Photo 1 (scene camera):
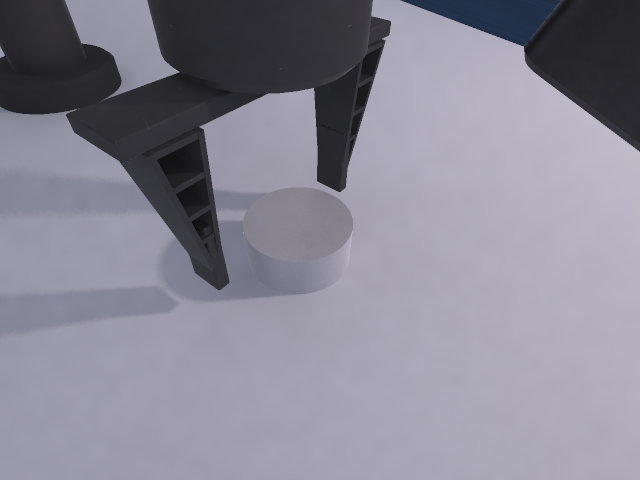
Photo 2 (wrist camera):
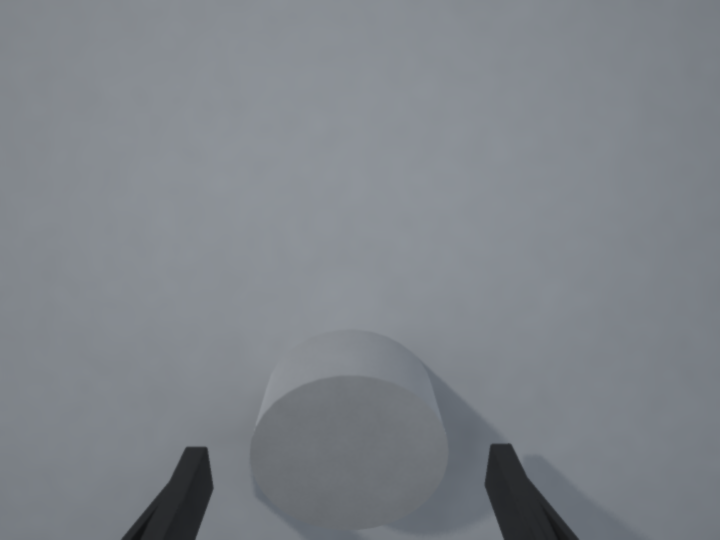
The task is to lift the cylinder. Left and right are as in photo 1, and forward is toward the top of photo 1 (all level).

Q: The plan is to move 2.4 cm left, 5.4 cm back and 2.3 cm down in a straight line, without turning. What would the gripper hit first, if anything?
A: The cylinder
